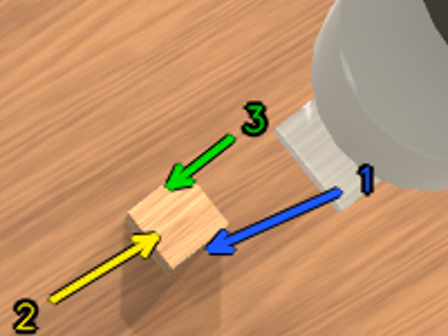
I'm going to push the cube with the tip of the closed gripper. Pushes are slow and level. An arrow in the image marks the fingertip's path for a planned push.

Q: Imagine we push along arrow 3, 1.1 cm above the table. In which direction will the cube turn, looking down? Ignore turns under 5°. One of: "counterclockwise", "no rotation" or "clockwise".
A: counterclockwise
